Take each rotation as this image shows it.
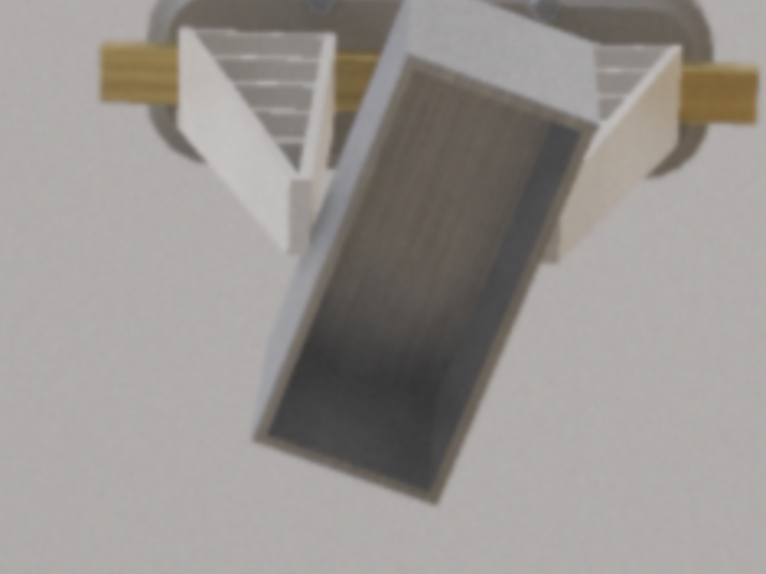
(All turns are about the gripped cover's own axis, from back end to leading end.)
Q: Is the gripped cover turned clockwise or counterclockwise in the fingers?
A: Clockwise
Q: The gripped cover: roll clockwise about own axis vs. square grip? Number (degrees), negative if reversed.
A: 19.1
